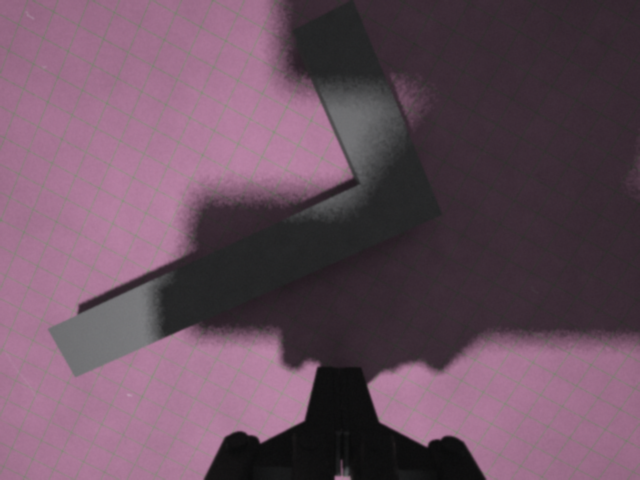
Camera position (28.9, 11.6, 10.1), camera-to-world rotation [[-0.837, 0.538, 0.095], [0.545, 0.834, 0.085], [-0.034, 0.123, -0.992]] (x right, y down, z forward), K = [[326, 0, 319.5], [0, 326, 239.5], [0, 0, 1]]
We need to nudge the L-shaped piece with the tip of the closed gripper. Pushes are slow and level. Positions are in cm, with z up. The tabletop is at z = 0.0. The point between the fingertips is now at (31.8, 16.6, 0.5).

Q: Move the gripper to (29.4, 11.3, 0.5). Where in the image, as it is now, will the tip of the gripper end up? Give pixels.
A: (310, 202)

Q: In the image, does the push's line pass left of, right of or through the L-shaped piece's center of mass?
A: Right of it

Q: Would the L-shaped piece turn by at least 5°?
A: Yes
